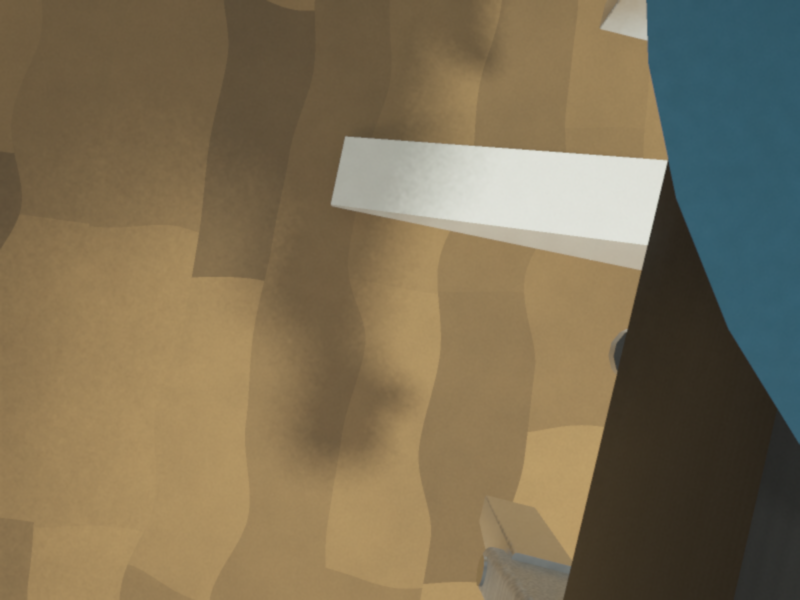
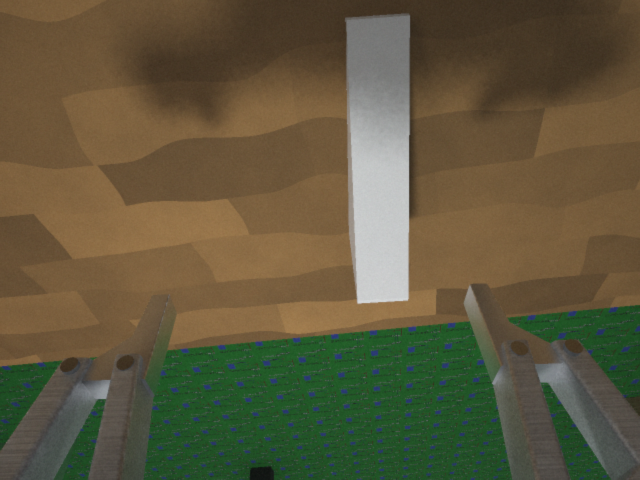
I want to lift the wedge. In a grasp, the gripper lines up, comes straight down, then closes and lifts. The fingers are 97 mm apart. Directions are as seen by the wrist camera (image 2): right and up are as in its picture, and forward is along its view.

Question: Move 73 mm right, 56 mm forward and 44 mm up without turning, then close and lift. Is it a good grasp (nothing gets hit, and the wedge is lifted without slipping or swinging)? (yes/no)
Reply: no

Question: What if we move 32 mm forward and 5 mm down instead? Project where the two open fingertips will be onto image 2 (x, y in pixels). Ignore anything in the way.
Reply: (201, 305) and (439, 297)

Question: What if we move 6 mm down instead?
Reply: (173, 323) and (466, 312)
